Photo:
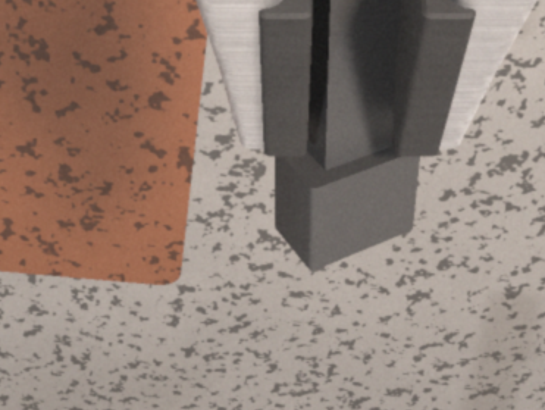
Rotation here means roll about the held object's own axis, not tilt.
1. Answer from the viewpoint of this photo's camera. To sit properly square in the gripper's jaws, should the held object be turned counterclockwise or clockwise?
Clockwise
